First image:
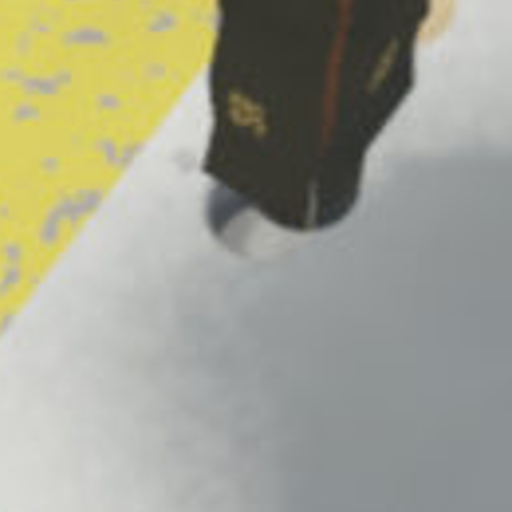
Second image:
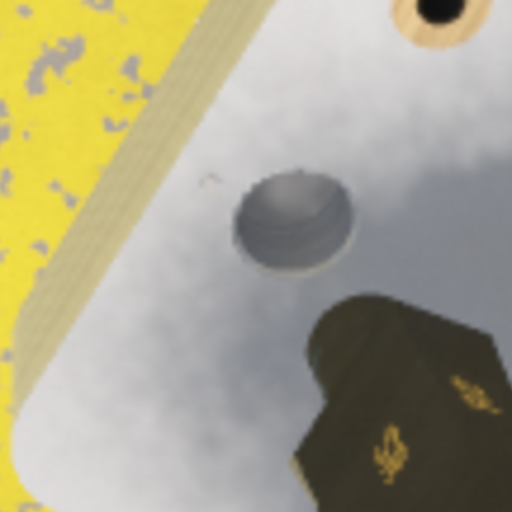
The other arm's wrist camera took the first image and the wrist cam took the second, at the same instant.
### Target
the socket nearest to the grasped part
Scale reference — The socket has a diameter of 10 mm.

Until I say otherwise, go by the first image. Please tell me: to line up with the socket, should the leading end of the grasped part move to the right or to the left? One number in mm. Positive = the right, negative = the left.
-3.1

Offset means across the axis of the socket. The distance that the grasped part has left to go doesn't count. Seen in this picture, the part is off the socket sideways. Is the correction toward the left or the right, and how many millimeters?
Toward the left, 3.1 mm

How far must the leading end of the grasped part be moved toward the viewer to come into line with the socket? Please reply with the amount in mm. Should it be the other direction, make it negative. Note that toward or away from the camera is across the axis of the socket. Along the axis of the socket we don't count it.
-5.1

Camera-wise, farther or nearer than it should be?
Nearer

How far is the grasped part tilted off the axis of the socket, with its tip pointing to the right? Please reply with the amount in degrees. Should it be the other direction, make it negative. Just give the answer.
-7

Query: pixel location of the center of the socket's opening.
[266, 204]

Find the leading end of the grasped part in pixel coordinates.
[302, 184]

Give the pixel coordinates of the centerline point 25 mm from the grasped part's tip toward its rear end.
[326, 3]

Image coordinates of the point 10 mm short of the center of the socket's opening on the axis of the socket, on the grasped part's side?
[258, 142]

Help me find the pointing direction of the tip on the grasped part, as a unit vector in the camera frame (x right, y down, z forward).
[-0.09, 0.53, 0.84]

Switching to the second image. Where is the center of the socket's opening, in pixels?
[296, 224]

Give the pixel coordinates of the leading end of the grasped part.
[360, 339]

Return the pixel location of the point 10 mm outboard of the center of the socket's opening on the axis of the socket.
[312, 287]

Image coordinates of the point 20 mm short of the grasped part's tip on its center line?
[436, 490]

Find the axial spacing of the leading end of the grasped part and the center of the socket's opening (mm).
11.2 mm

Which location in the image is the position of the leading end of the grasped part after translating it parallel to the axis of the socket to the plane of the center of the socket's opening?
[339, 267]

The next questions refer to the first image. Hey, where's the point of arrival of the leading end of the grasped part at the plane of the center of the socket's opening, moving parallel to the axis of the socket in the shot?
[309, 252]
